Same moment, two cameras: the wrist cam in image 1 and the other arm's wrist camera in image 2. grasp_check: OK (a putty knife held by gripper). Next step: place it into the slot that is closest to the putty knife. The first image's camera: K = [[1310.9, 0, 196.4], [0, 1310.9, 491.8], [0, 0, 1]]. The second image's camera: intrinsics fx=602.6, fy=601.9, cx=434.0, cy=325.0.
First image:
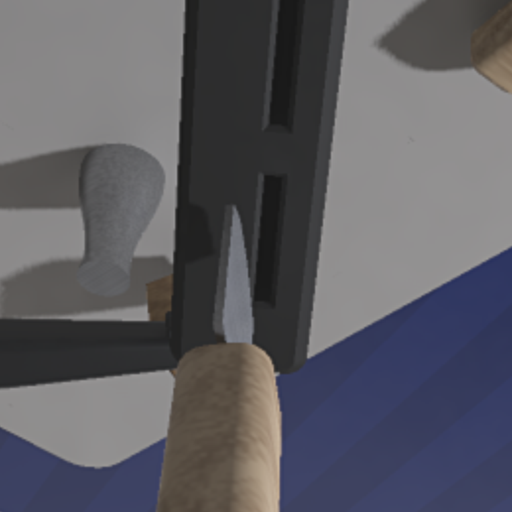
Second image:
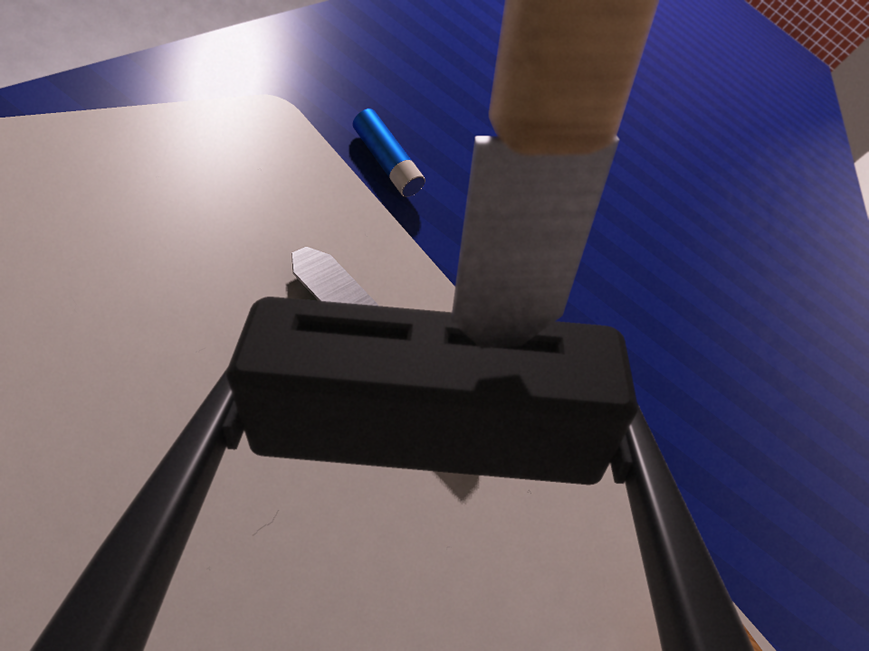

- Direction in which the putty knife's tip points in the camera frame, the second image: [-0.07, 0.69, 0.72]
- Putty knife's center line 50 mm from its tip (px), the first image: [227, 418]
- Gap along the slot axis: 2.9 mm
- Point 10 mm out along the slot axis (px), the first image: [264, 270]
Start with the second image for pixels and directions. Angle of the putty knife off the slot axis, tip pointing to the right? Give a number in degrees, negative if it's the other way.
-1
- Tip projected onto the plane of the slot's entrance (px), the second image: [498, 355]
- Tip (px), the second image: [500, 345]
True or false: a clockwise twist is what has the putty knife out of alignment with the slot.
False
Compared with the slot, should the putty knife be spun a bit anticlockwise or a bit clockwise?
clockwise
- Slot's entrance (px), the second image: [504, 340]
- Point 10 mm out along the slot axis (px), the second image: [511, 305]
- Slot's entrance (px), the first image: [267, 242]
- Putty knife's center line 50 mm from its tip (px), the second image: [559, 91]
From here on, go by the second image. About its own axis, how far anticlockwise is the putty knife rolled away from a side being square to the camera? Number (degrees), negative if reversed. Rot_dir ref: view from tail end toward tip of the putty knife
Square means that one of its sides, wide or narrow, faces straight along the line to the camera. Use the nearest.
22
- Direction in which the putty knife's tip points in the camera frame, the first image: [0.06, -0.60, 0.80]
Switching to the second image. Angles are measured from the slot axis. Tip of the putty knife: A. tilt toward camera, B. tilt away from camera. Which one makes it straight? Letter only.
B
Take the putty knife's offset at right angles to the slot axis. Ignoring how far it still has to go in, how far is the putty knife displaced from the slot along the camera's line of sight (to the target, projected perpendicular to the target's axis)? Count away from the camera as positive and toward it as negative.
-4.1 mm
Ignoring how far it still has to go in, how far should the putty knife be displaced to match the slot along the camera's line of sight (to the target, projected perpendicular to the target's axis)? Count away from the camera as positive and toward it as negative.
+4.1 mm
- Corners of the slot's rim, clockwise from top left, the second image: [448, 330], [559, 339], [560, 350], [448, 341]
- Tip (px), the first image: [241, 242]
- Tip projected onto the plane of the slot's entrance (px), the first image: [242, 234]
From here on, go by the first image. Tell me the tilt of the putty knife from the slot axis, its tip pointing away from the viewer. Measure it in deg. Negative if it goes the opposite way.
-1
